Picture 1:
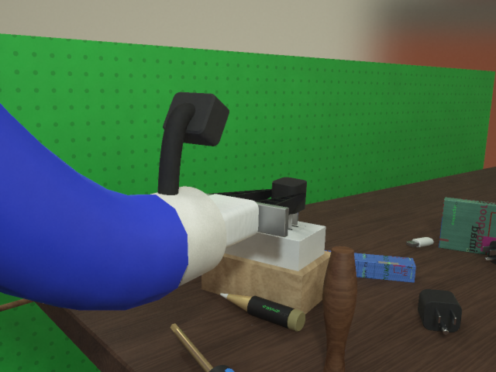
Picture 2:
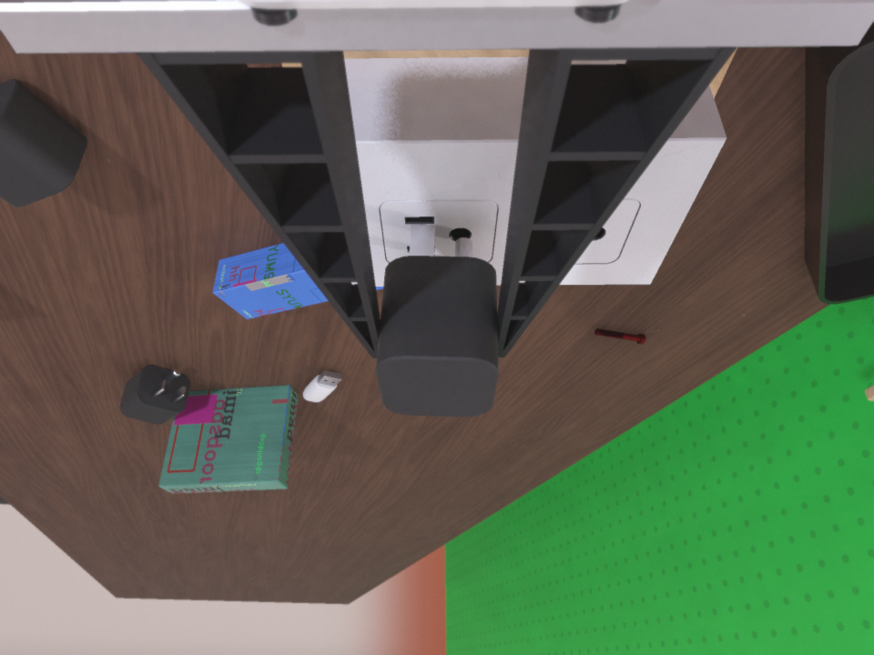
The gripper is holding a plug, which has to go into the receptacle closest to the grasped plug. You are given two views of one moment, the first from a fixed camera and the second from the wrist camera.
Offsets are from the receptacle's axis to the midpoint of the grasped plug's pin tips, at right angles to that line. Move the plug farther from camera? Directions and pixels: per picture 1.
No
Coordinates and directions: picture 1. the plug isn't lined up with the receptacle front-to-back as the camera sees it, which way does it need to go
forward, toward the camera
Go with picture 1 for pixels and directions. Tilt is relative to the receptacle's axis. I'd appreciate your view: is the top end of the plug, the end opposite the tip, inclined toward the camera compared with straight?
Yes
